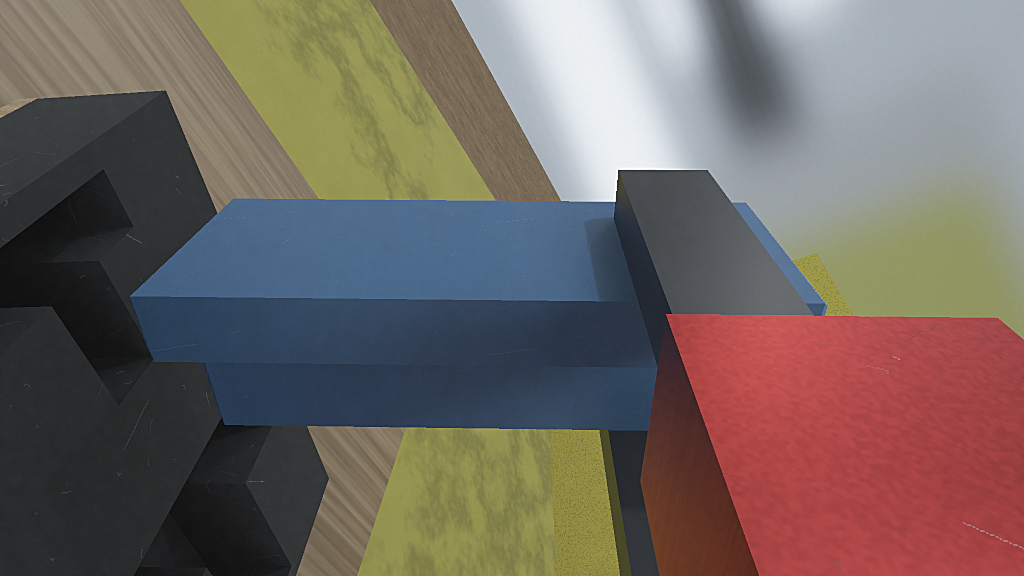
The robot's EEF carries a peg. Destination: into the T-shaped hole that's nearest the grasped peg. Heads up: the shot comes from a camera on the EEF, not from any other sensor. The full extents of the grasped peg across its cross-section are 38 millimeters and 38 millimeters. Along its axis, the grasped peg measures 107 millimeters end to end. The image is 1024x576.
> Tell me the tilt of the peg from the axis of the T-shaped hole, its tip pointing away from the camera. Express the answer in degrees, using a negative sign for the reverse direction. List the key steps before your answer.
Tip at (209, 328)
50 mm back along its center line: (467, 330)
If it were straight, that would be at (464, 320)
The difference has a component of 3.2 px away from the camera
At about 0.88 px/mm, that's 3.2 / 0.88 = 3.6 mm
Its tail end leans asin(3.6 / 50) = 4° that way, so its tip points towards the camera
Answer: -4

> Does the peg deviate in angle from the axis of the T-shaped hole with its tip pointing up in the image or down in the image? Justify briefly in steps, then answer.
Tip at (209, 328)
50 mm back along its center line: (467, 330)
If it were straight, that would be at (464, 320)
The difference has a component of 10.9 px down in the image
At about 5.28 px/mm, that's 10.9 / 5.28 = 2.1 mm
Its tail end leans asin(2.1 / 50) = 2° that way, so its tip points up in the image
Answer: Up

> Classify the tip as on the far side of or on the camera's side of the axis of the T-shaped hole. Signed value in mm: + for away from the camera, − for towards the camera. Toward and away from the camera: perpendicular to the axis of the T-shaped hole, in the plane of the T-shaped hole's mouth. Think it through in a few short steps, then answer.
Tip at (209, 328), T-shaped hole at (92, 307)
Gap along the axis ≈ 21.2 mm
Pushed straight in, it lands at (106, 330)
Its miss has a component of 14.4 px away from the camera
Scale that way ≈ 3.92 px/mm
Offset = 14.4 / 3.92 = 3.7 mm
Answer: 3.7

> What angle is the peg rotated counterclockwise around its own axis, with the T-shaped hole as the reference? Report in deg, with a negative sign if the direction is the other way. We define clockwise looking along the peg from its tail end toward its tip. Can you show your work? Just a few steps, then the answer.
Across its tip, its midline runs from (184, 246) to (231, 398)
Matched to the T-shaped hole, that would run from (179, 251) to (234, 391)
So it's rolled about 6° clockwise
Answer: -6
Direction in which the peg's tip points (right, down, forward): [-1.00, -0.01, 0.01]
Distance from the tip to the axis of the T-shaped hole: 5.9 mm
